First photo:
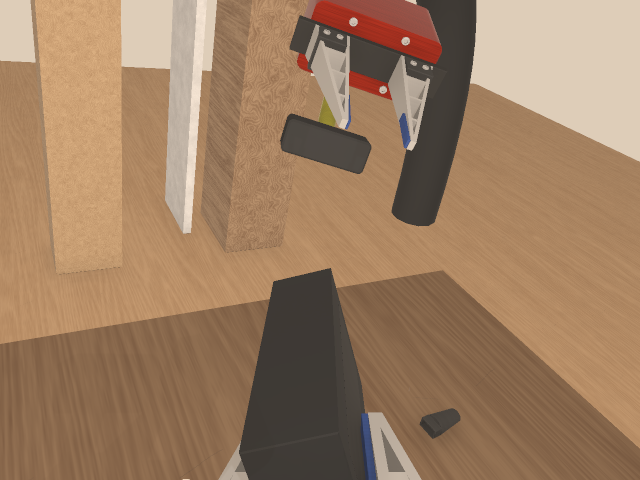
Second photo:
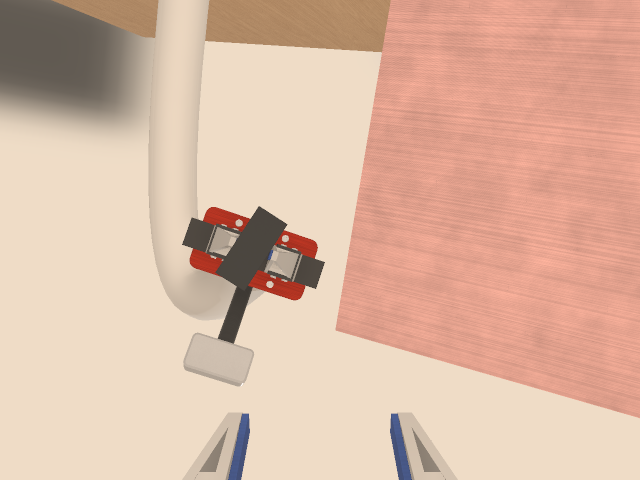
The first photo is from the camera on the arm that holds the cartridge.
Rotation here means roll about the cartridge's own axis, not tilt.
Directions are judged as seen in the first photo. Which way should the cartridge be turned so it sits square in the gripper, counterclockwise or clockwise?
clockwise
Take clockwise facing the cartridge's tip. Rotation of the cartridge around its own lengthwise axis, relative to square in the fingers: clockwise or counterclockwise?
clockwise
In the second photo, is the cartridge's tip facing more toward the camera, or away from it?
toward
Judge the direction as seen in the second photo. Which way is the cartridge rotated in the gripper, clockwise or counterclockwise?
clockwise
